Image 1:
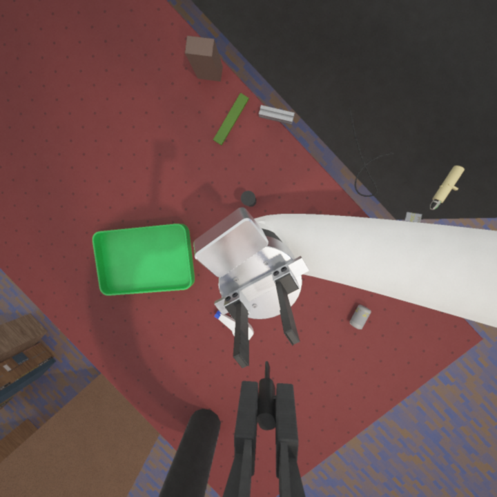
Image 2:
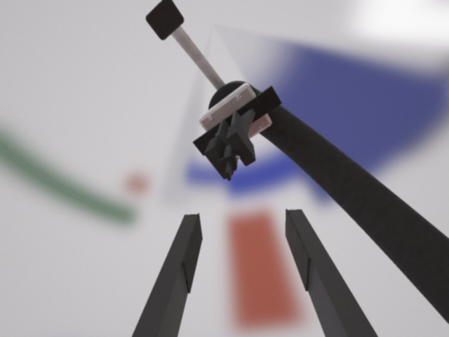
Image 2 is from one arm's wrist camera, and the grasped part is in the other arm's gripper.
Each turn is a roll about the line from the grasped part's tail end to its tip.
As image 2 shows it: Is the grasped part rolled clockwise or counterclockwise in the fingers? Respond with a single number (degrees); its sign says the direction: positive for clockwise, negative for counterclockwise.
+18
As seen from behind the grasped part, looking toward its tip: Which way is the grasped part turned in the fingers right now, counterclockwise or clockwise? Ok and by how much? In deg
Counterclockwise, 18°
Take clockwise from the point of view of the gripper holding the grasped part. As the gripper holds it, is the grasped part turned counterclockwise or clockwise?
Counterclockwise
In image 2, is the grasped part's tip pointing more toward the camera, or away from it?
Toward
